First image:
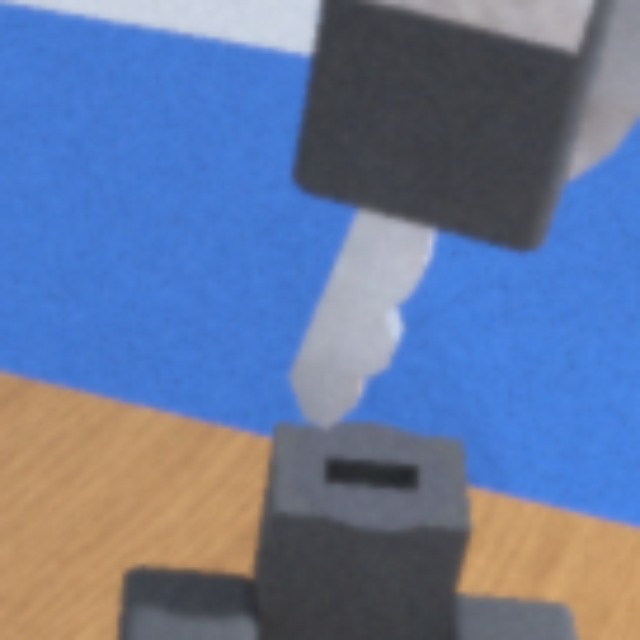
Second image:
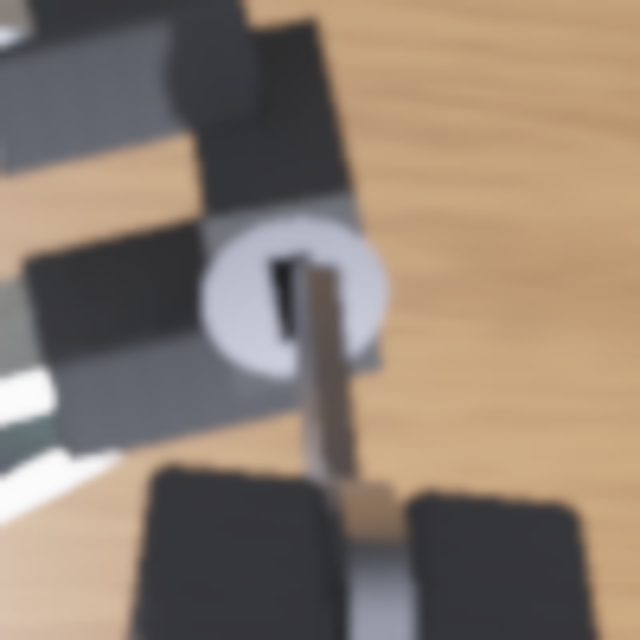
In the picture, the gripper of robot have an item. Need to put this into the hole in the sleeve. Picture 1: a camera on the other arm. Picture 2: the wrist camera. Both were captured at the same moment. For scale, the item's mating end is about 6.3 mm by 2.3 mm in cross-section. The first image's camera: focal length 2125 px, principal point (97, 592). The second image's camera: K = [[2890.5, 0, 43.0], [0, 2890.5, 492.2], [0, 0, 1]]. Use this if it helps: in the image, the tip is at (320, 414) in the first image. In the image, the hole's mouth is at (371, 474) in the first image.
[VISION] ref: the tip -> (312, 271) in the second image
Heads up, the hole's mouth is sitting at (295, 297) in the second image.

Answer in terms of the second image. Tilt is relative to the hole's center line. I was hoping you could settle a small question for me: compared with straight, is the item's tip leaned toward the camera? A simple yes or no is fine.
Yes
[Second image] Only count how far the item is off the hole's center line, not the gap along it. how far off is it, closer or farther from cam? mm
closer, 4 mm
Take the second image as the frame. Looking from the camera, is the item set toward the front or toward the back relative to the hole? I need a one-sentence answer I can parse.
It is set toward the front.
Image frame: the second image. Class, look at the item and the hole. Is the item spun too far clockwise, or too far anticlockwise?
clockwise
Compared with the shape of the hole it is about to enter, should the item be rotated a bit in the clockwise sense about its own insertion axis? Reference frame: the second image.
No
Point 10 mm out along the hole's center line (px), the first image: (393, 365)
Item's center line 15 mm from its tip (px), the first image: (389, 255)
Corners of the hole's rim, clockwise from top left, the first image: (323, 457), (417, 465), (419, 492), (324, 483)
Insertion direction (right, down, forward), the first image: [-0.06, 0.73, 0.69]
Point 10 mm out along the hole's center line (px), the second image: (309, 381)
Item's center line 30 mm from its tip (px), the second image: (344, 625)
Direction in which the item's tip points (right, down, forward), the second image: [0.00, -0.73, 0.68]
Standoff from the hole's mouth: 4 mm
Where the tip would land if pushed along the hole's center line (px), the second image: (306, 239)
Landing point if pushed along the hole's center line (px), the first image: (312, 457)
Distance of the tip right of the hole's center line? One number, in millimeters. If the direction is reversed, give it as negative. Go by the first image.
-4
